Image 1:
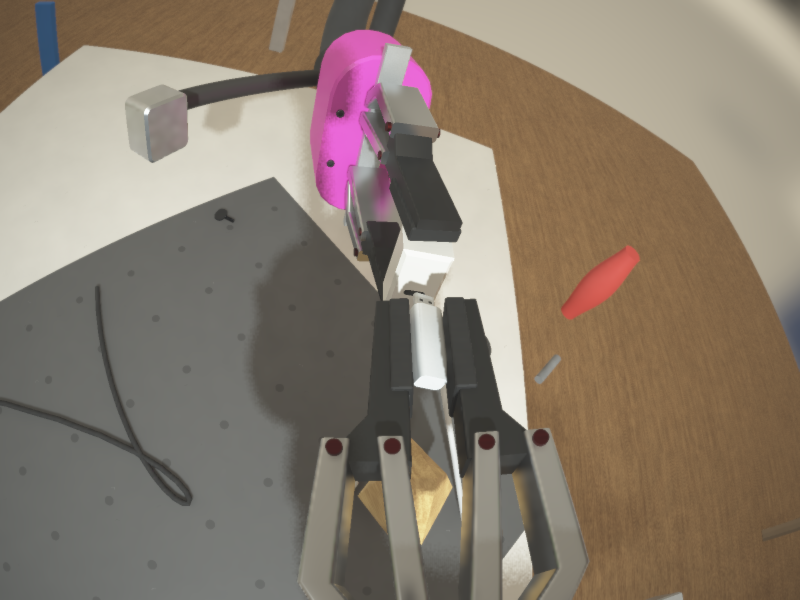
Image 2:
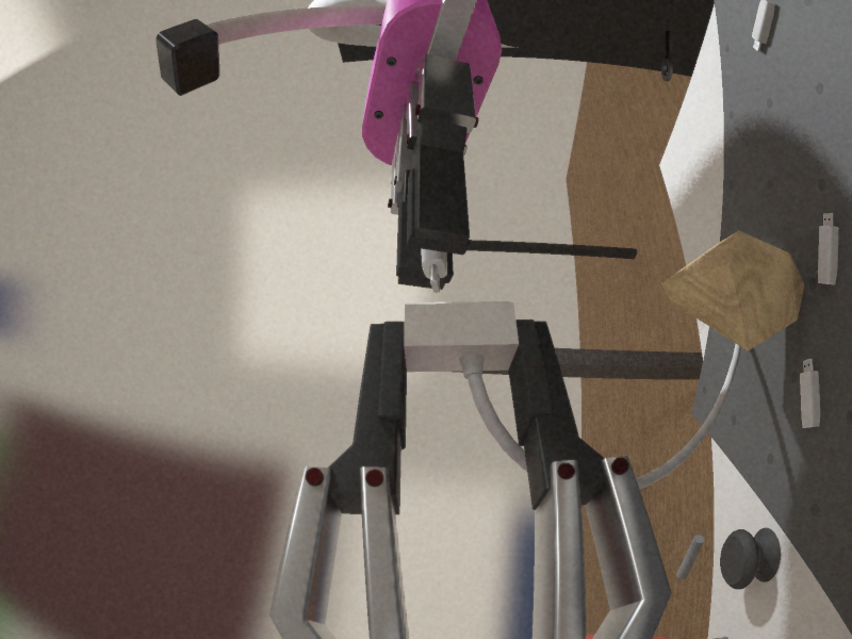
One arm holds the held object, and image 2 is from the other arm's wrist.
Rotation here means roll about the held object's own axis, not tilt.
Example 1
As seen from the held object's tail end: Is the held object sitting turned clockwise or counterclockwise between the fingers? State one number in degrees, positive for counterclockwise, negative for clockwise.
-25
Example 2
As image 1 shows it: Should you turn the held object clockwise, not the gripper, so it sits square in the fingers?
No
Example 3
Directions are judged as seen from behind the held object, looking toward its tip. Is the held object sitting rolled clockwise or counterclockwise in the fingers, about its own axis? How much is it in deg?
Clockwise, 25°
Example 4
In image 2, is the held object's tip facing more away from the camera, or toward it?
Toward
